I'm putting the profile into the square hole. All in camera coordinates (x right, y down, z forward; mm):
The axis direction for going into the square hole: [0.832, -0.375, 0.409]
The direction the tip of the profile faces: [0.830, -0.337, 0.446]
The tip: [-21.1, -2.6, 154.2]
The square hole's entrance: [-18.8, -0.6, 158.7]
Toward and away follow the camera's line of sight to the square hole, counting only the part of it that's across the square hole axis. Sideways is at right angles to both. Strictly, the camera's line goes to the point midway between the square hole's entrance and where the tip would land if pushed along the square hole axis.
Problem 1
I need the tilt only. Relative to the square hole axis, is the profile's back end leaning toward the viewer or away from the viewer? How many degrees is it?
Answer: Toward, 2.2°
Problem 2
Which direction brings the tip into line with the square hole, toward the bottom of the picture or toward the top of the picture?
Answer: Down
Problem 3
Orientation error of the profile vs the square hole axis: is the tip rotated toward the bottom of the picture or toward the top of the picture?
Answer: Down
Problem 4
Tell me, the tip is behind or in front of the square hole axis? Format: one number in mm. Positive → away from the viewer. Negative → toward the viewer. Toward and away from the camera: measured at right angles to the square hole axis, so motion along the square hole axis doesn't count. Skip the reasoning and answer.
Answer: -3.4
